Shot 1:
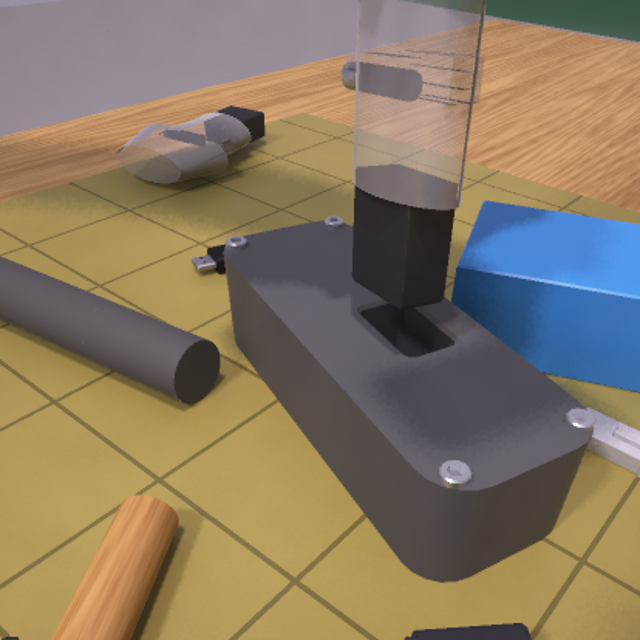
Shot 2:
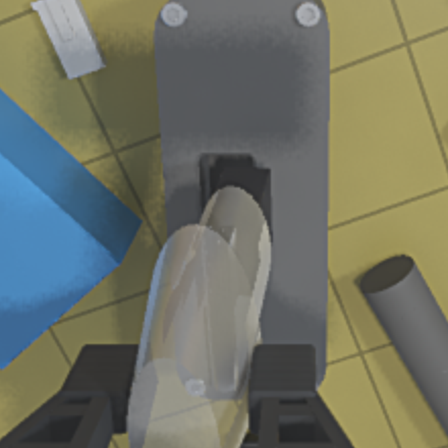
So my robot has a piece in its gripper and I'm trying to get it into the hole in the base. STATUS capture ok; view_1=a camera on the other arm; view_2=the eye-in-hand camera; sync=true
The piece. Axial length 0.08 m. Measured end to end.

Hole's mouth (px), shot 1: (406, 324)
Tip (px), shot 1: (396, 290)
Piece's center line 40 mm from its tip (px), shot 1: (411, 84)
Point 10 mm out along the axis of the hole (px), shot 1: (410, 287)
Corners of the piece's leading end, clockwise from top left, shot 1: (353, 280), (391, 273), (441, 302), (400, 310)
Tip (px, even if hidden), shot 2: (249, 203)
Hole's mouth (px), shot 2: (227, 199)
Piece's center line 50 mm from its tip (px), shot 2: (211, 329)
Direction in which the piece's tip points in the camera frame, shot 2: [0.08, -0.46, 0.88]
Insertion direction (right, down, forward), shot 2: [0.00, -0.34, 0.94]
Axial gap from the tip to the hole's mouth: 1.3 cm
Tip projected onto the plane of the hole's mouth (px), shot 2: (252, 185)
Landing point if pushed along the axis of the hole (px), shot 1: (391, 338)

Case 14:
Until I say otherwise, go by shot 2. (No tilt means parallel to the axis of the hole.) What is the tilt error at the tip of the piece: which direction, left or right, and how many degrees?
Right, 2.7°

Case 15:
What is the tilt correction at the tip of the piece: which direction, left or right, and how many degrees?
Left, 2.7°

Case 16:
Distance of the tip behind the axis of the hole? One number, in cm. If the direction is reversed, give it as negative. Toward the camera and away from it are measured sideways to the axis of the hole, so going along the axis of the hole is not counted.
-0.5

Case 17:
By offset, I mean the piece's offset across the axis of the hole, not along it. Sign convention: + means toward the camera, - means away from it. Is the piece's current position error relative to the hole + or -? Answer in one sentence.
The error is +.

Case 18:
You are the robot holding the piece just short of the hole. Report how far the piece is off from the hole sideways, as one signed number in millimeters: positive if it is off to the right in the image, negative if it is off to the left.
+6 mm

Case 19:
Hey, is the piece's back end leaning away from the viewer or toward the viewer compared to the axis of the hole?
Away

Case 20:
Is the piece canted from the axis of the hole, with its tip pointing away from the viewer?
No
